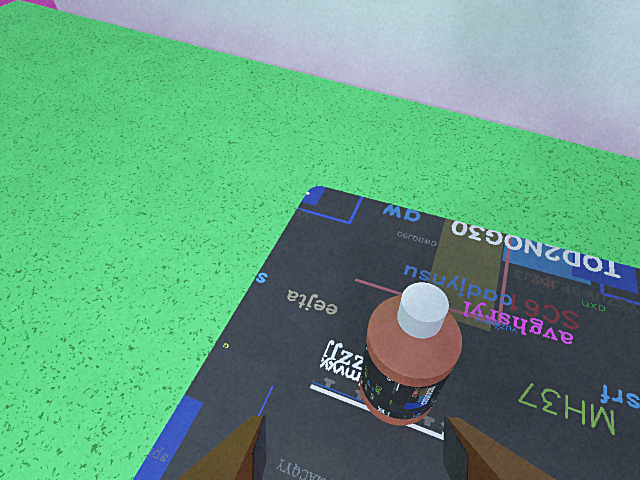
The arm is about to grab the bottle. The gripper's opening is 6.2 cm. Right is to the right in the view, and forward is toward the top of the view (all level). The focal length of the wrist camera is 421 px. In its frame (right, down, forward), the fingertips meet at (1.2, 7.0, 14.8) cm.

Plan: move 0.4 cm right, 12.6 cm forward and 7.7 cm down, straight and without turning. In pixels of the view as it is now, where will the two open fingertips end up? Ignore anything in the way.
(300, 274) and (390, 274)

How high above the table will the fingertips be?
11.5 cm

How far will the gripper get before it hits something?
About 10.8 cm

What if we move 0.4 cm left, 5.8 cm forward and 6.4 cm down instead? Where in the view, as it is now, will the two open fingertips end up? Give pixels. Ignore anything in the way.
(280, 361) and (391, 361)
